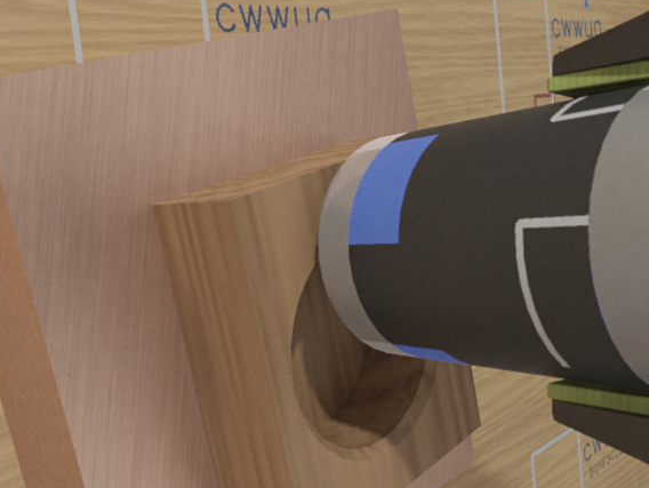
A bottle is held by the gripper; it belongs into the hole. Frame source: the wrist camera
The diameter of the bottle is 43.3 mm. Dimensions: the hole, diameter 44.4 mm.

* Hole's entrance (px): (372, 342)
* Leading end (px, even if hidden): (396, 244)
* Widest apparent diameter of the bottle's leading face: 195 px
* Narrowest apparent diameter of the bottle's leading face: 142 px
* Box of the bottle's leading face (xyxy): [320, 147, 463, 342]
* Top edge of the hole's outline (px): (379, 236)
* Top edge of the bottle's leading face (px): (400, 148)
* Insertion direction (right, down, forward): [-0.62, 0.00, 0.78]
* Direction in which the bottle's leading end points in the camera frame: [-0.50, 0.03, 0.87]
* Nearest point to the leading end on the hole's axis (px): (397, 346)
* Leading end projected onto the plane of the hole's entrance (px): (371, 244)

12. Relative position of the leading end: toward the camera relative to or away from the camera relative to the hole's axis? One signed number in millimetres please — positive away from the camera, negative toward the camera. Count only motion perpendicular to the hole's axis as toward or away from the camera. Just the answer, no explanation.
-2.3

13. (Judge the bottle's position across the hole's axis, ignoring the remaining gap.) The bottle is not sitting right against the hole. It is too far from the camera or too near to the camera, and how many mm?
Too near to the camera, by 2.3 mm.

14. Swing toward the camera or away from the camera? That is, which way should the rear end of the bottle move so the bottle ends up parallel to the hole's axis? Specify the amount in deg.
Away, 9 degrees

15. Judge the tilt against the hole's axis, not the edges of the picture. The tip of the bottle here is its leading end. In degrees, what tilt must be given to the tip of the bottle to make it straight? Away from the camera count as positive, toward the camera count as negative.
-9°
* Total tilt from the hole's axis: 9 degrees
